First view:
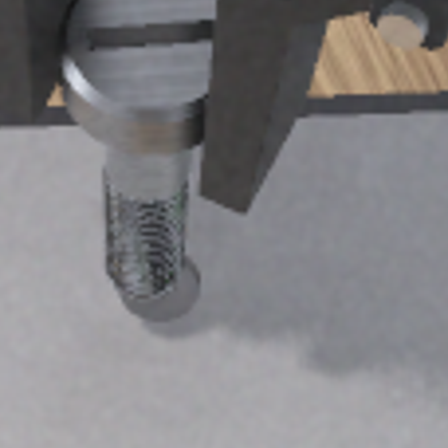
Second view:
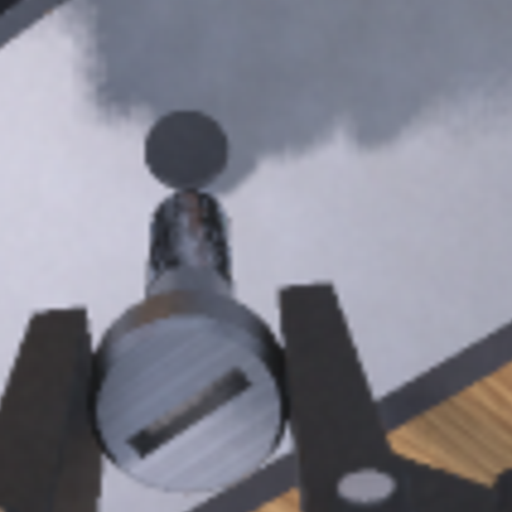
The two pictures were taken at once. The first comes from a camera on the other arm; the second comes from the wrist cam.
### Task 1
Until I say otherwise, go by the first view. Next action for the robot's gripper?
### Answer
Move the held screw 2.5 mm right and 5.6 mm farther from the camera. Then slide it straight in.
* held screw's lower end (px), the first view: (143, 266)
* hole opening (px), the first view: (159, 284)
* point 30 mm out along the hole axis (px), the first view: (164, 186)
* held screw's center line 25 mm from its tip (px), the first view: (147, 178)
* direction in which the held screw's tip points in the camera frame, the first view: [0.02, 0.31, 0.95]
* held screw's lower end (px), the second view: (190, 225)
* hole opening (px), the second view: (186, 151)
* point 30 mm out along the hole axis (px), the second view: (185, 221)
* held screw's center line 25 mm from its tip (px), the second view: (189, 294)
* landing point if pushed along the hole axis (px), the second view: (190, 187)
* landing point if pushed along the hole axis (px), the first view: (141, 315)
